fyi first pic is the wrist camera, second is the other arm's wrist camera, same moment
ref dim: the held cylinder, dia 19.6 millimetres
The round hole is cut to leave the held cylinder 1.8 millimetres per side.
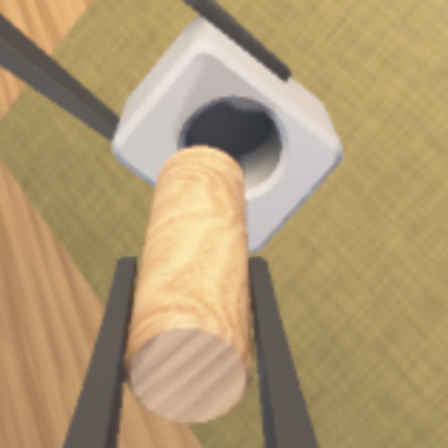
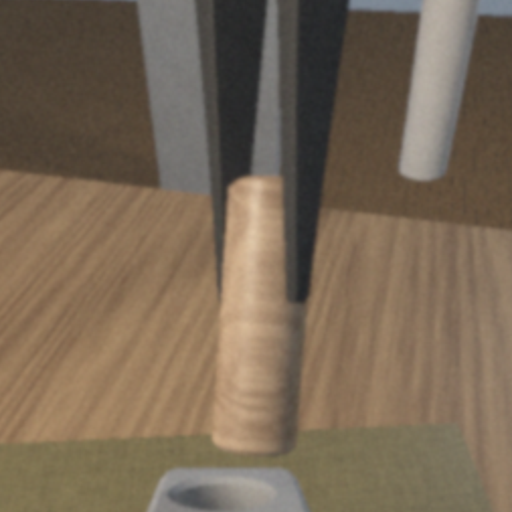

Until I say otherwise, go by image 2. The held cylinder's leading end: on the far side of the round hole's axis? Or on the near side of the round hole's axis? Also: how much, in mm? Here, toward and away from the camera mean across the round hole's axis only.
near side, 3.4 mm
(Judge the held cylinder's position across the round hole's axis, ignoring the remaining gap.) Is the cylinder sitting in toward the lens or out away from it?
in
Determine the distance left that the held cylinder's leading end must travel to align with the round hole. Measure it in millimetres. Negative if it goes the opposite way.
7.5
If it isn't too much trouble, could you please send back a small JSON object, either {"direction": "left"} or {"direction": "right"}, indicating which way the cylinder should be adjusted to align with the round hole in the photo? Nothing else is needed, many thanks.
{"direction": "left"}
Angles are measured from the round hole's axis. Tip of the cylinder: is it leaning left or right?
Left.
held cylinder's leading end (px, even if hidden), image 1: (201, 185)
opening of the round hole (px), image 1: (233, 149)
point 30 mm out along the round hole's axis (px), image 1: (237, 207)
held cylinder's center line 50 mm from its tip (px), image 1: (190, 336)
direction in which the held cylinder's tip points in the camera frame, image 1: [0.04, -0.29, 0.96]
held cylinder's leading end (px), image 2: (254, 447)
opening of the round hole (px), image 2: (222, 491)
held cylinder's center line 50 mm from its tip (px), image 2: (270, 227)
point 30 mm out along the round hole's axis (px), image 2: (222, 367)
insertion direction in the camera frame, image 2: [0.00, 0.99, 0.11]
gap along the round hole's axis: 11.7 mm
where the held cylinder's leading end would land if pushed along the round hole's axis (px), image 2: (253, 496)
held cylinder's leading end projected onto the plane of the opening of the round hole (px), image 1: (201, 163)
